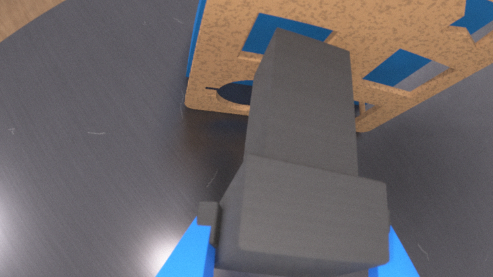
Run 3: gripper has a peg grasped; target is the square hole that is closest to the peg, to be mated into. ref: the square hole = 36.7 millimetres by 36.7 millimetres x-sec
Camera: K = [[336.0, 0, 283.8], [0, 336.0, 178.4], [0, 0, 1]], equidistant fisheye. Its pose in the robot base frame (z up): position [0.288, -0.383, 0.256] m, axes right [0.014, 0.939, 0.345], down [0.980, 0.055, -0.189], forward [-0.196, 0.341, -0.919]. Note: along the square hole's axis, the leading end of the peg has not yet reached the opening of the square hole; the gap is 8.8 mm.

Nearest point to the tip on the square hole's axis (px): (285, 60)
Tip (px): (299, 63)
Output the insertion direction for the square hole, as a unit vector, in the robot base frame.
[-1.00, 0.02, 0.00]
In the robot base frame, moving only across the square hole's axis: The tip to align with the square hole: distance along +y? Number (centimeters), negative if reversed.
-0.70
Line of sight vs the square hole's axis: 55°
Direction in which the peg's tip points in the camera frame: [0.05, -0.92, 0.40]
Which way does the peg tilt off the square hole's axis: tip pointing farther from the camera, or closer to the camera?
Farther
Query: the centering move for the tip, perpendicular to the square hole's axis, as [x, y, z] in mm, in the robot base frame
[-0.2, -7.0, -0.1]
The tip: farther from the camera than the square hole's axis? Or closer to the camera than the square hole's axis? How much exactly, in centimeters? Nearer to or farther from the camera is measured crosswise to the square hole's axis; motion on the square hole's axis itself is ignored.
0.25 cm farther
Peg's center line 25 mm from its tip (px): (297, 105)
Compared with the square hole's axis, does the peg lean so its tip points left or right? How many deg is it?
2° right
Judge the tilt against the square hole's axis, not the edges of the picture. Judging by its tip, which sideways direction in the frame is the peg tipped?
Right
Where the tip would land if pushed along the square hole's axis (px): (299, 47)
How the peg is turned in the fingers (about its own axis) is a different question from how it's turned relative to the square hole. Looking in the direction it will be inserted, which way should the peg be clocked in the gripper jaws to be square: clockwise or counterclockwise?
Counterclockwise
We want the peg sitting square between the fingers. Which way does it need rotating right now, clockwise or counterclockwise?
It needs rotating counterclockwise, by 21°.
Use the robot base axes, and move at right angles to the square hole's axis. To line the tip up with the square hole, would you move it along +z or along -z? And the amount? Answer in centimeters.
0.01 cm -z
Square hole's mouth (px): (285, 45)
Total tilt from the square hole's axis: 12°
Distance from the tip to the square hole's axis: 0.70 cm
